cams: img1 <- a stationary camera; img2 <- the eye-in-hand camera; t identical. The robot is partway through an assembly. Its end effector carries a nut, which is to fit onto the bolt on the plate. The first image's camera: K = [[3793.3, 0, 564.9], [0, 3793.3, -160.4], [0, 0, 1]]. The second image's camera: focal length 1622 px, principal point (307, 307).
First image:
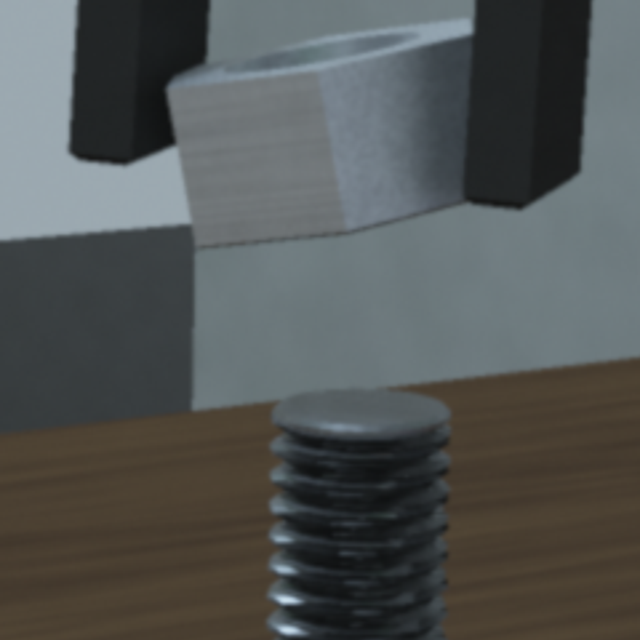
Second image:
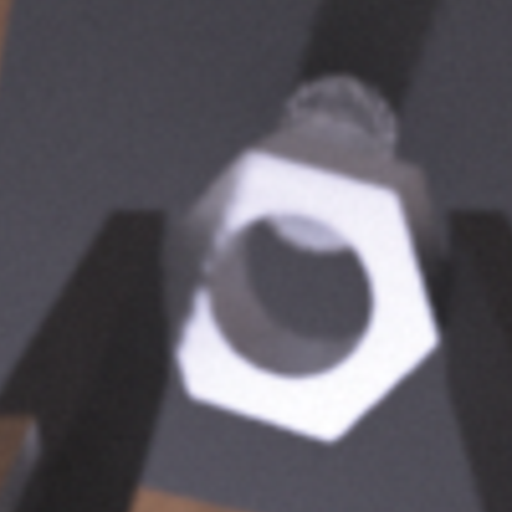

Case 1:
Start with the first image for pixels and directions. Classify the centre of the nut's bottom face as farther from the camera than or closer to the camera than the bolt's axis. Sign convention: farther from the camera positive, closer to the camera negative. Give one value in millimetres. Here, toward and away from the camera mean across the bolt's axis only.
-4.8

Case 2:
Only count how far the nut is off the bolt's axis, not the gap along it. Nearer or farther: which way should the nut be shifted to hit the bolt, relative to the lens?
Farther

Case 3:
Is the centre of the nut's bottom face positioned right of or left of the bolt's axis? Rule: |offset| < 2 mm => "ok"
ok

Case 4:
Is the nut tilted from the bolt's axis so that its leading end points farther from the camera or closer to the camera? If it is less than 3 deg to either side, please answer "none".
none

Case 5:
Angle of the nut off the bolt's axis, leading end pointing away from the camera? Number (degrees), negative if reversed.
-2

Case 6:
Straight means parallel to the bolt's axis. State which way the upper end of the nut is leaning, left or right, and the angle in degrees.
Left, 11 degrees

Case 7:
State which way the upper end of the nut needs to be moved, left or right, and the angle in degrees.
Right, 11 degrees

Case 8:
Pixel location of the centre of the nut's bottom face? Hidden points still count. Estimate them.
(350, 210)

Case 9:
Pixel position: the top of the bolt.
(361, 406)

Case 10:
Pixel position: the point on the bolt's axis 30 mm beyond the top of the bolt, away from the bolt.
(369, 61)

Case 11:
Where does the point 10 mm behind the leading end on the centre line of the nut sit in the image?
(329, 94)

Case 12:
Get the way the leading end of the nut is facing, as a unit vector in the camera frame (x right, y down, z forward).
[0.17, 0.98, 0.05]

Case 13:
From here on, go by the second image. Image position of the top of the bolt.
(326, 186)

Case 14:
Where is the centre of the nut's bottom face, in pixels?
(322, 263)

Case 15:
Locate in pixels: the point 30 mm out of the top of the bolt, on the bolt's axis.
(316, 240)

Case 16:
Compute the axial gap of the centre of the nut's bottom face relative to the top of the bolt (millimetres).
17.9

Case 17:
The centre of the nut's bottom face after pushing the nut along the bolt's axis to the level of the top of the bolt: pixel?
(327, 229)

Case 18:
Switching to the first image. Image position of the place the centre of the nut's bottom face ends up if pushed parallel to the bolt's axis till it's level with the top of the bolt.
(346, 418)
